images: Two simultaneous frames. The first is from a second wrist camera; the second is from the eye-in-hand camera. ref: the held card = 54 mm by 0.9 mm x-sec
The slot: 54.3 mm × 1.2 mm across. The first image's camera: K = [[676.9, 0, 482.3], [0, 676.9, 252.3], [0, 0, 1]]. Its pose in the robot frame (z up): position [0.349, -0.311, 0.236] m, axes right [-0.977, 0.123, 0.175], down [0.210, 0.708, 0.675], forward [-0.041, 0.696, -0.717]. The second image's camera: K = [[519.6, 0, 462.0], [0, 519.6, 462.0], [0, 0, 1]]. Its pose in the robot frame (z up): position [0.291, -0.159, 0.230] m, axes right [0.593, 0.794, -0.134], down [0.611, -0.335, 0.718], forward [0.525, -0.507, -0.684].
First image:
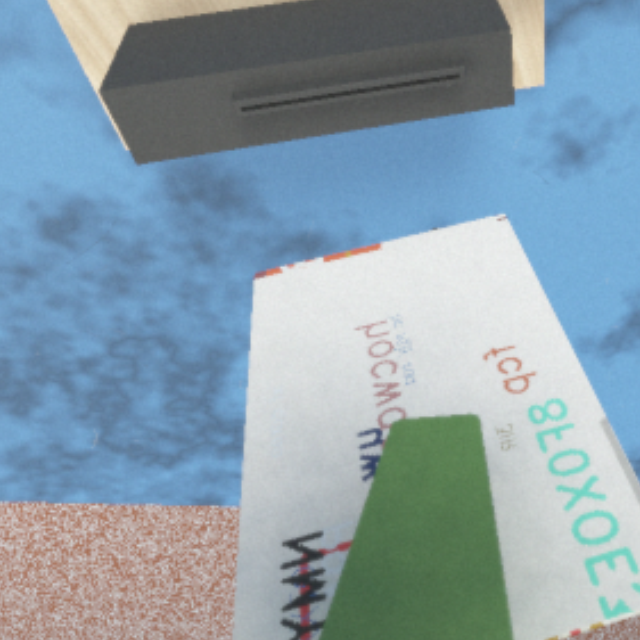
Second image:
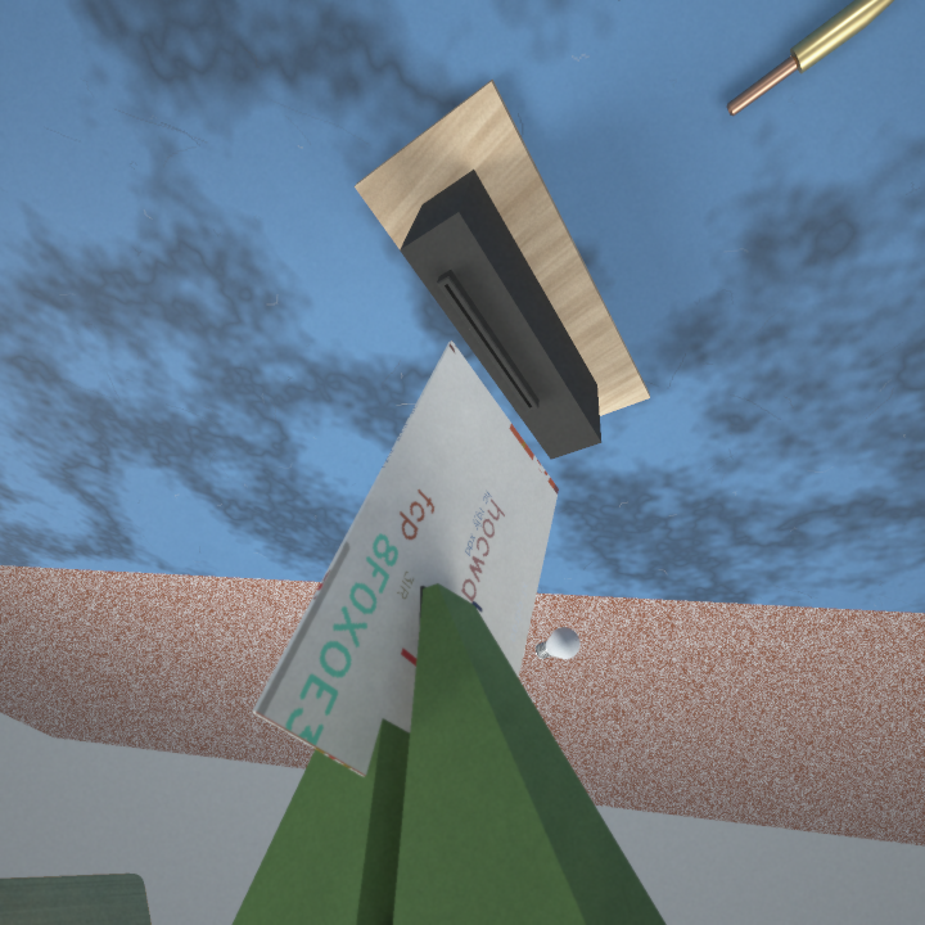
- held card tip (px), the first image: x=382, y=243
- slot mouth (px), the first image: x=351, y=92
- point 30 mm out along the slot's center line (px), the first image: x=356, y=163
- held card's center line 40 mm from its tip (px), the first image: x=410, y=376
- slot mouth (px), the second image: x=492, y=351
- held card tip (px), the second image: x=509, y=422
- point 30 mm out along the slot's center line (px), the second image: x=482, y=409
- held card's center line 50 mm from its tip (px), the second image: x=453, y=587
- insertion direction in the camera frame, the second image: [0.13, -0.72, 0.68]
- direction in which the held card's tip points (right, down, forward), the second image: [0.28, -0.71, 0.65]
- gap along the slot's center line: 44.0 mm
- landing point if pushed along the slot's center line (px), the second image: x=519, y=330
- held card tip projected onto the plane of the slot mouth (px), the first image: x=371, y=131
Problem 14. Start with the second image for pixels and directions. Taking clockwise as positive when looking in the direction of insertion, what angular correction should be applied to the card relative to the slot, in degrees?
2°
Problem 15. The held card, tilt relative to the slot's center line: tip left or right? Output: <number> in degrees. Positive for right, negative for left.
8
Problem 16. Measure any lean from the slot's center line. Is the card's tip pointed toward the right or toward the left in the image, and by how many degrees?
Toward the right, 8°
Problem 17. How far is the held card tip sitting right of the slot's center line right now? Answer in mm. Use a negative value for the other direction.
7.8
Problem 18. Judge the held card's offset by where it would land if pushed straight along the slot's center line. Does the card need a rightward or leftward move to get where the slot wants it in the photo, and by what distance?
Leftward, 7.8 mm
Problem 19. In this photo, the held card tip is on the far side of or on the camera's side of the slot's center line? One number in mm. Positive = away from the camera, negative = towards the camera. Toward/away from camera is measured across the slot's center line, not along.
-9.2
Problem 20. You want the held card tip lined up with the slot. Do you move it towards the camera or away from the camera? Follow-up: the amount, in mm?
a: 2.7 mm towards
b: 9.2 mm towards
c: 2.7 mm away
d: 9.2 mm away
d
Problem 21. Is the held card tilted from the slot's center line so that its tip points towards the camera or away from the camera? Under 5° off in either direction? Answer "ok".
ok
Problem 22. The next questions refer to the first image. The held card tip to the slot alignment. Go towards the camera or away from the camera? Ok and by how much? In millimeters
towards, 11.4 mm
